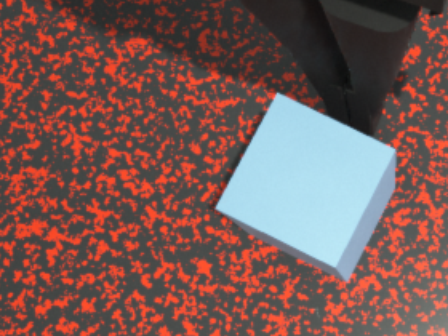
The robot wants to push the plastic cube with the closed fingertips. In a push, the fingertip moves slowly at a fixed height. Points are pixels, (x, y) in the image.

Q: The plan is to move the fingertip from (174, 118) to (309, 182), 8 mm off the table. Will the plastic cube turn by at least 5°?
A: Yes
